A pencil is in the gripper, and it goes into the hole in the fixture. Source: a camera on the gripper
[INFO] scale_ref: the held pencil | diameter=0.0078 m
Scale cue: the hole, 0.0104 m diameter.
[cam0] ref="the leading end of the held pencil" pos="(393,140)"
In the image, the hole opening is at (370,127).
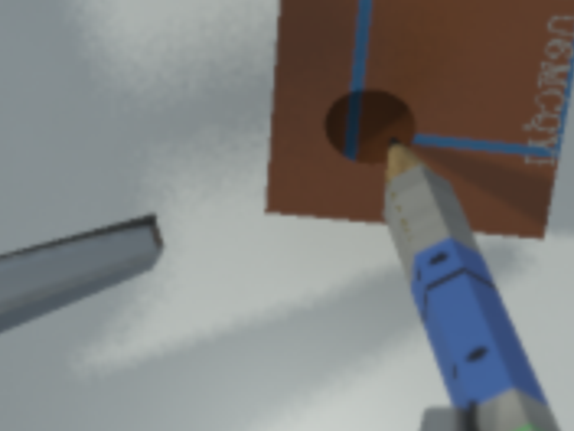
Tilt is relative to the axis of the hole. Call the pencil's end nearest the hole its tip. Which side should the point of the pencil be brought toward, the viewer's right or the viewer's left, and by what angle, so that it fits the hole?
The viewer's right, 10°
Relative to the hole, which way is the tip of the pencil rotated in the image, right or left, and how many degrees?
Left, 10 degrees
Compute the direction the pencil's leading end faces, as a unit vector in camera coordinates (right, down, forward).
[-0.19, -0.42, 0.88]
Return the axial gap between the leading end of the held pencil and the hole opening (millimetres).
1.5
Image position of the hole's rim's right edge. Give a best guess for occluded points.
(416,130)
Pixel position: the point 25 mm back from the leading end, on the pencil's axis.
(431,235)
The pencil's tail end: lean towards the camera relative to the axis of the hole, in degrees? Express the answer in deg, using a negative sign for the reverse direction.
+13
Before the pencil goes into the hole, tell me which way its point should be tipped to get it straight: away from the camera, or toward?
Toward
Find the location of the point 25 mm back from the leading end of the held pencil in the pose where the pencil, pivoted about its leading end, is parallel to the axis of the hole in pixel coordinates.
(384,281)
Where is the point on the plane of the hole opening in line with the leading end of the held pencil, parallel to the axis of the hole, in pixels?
(393,132)
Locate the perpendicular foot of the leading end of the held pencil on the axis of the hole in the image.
(369,134)
